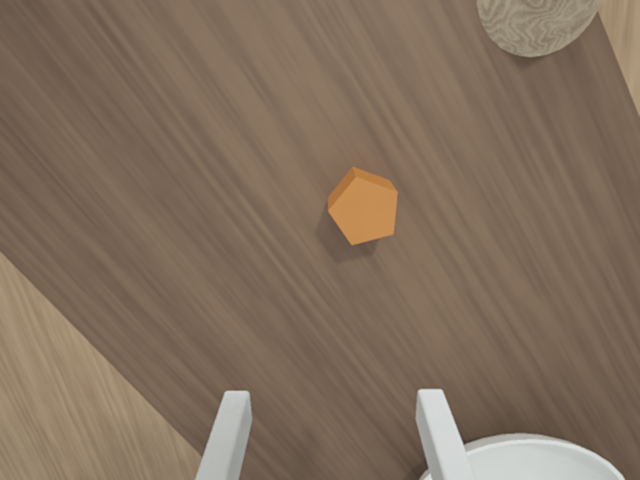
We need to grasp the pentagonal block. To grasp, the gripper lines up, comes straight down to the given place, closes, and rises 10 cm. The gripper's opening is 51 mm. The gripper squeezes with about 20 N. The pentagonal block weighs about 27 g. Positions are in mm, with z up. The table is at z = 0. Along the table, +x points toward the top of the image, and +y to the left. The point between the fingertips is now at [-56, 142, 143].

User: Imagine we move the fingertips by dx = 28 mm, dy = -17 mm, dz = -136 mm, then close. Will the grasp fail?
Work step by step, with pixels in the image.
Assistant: Open fingertips: [317, 203] and [403, 202]
Their height above the table: 8 mm
Way in: clear.
The fingers overlap it by 23 mm from their tips.
Width at the pads: 36 mm
Once gripped, the pads press on it head-on.
Weight: about 27 g
Center of mass: [363, 205], 2 mm horizontally from the middle of where it's gripped
The pads can hold that.
Answer: No
